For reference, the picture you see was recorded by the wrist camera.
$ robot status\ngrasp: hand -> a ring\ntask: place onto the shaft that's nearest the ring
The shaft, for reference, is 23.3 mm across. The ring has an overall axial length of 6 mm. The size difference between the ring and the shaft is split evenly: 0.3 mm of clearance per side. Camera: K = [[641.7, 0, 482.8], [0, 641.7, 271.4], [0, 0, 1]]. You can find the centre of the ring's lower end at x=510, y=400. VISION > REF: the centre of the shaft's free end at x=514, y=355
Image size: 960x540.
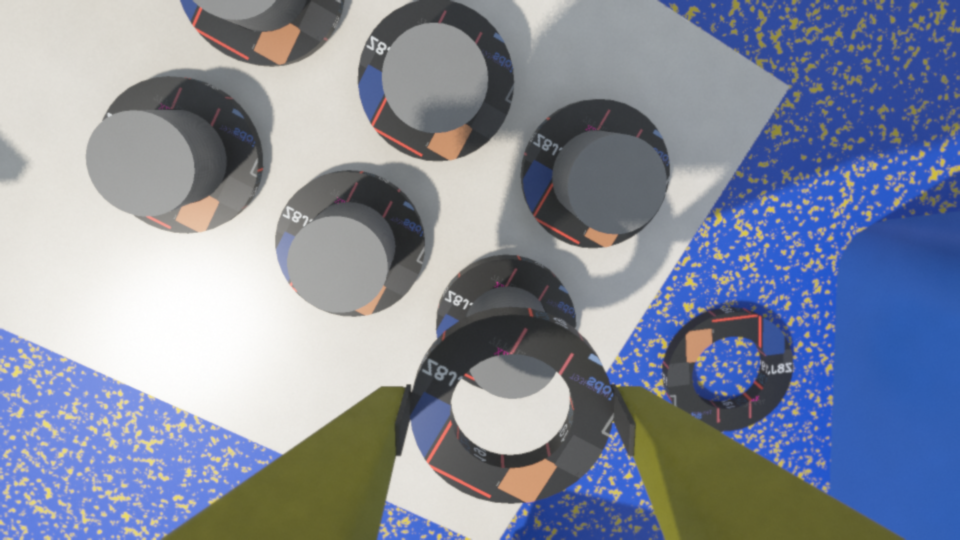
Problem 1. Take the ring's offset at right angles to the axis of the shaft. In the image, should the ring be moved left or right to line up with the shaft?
Right

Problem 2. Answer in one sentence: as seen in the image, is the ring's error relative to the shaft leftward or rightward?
Its error is leftward.

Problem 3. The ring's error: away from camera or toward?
Toward the camera.

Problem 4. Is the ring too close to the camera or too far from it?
Too close

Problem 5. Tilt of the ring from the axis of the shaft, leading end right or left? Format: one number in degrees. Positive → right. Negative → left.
+3

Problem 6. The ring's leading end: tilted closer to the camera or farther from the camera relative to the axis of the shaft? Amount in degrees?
Farther, 2 degrees
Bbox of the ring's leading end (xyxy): [413, 307, 607, 487]
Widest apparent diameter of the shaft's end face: 94 px
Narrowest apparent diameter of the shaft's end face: 87 px
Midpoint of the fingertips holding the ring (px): x=510, y=398
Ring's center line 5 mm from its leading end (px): x=511, y=411
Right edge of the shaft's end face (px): x=559, y=344
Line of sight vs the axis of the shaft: 23 degrees
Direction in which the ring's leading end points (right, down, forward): [0.00, -0.22, 0.97]
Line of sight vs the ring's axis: 24 degrees
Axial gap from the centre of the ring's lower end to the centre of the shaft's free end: 29.8 mm
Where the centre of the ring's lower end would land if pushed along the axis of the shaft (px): x=498, y=346
